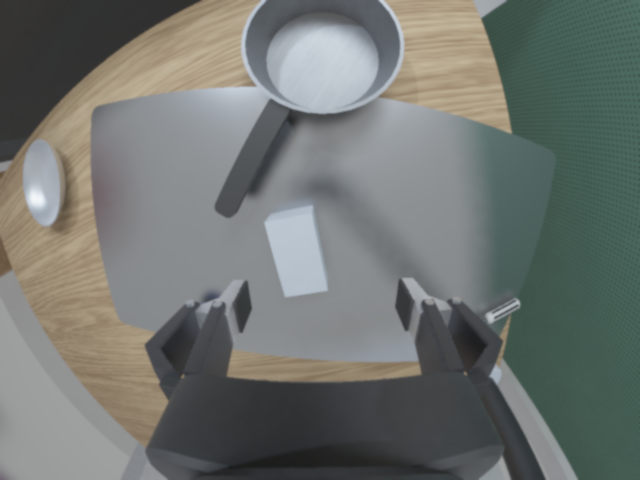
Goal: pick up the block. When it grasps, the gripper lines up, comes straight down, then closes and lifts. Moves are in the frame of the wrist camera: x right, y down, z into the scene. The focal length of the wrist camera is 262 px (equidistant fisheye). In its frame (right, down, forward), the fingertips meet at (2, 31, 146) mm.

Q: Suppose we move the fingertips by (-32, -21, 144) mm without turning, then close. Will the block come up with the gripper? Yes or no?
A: Yes
